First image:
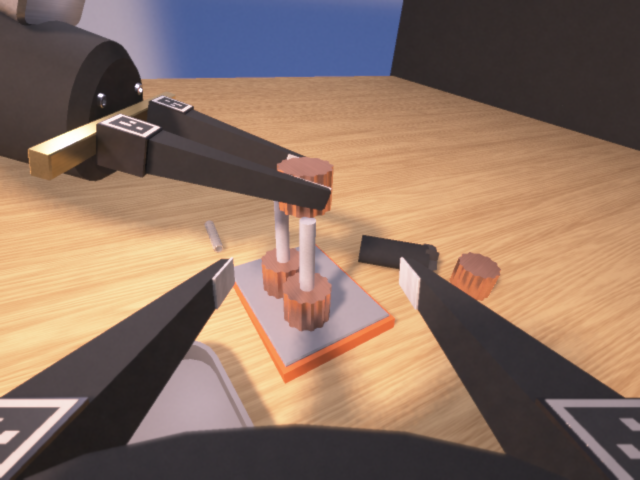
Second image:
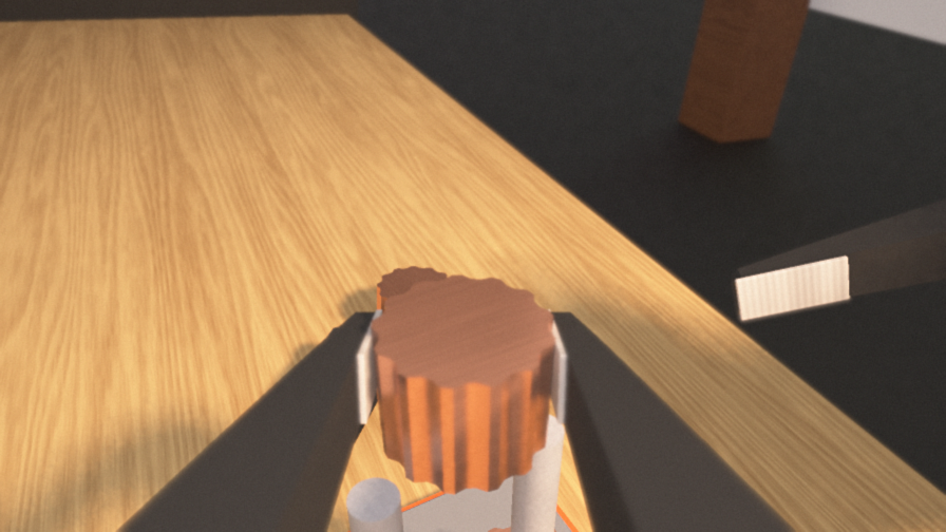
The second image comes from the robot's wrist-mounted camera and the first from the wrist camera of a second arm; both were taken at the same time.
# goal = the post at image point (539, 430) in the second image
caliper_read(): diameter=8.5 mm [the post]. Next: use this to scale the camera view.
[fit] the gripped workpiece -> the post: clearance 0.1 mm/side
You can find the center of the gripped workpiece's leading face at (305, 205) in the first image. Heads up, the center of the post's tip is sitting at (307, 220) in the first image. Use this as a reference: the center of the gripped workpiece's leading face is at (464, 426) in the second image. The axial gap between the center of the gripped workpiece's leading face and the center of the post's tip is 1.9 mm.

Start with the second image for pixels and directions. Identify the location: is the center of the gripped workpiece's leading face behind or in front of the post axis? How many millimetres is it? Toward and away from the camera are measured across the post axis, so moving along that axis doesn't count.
In front, 2.0 mm

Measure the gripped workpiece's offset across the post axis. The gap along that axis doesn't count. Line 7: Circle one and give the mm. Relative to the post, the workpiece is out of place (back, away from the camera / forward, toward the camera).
Forward, toward the camera, 2.0 mm
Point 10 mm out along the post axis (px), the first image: (307, 202)
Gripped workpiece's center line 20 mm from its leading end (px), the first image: (305, 169)
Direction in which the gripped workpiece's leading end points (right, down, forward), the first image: [-0.03, 0.84, 0.54]
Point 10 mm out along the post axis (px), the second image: (543, 387)
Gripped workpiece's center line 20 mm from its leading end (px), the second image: (463, 336)
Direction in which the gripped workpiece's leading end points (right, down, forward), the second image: [0.00, 0.84, 0.55]
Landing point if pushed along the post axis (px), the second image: (464, 434)
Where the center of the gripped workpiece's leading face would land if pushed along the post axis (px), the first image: (305, 208)
